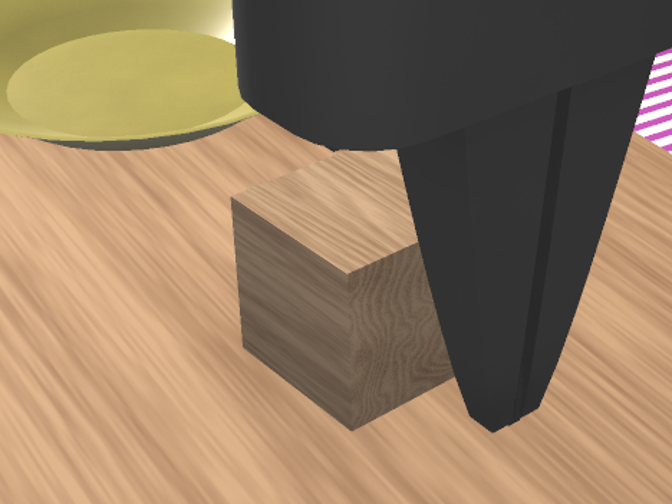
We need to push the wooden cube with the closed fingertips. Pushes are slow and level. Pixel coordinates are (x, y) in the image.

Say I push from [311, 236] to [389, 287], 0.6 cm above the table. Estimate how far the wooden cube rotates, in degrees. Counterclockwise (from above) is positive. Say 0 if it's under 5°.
-7
